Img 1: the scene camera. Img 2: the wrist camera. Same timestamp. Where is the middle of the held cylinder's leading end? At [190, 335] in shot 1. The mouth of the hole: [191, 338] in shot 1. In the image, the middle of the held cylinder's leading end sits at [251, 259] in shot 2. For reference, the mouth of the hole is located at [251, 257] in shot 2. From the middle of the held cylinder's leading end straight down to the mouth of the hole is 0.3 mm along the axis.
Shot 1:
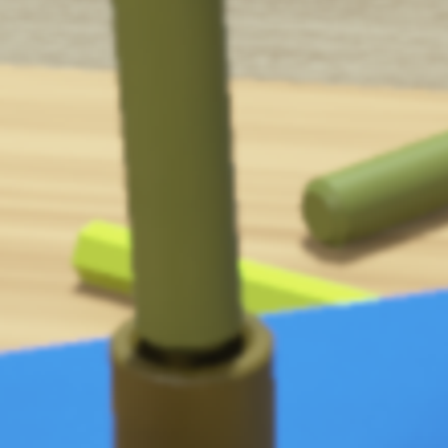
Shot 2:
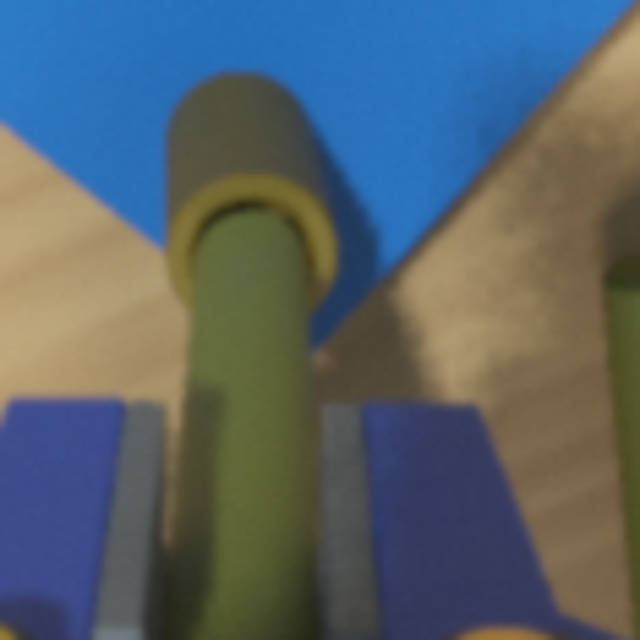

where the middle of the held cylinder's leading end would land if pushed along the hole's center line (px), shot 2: [251, 258]
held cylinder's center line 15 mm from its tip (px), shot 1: [179, 167]
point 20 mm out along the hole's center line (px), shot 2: [262, 352]
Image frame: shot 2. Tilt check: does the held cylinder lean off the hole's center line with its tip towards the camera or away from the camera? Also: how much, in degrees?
0.6° away
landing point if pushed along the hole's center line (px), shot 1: [190, 338]
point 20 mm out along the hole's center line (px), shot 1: [185, 115]
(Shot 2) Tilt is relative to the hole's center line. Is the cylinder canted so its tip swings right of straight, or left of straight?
Right
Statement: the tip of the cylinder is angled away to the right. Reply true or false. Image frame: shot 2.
true
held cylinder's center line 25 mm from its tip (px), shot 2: [247, 380]
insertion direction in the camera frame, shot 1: [0.03, 0.89, 0.46]
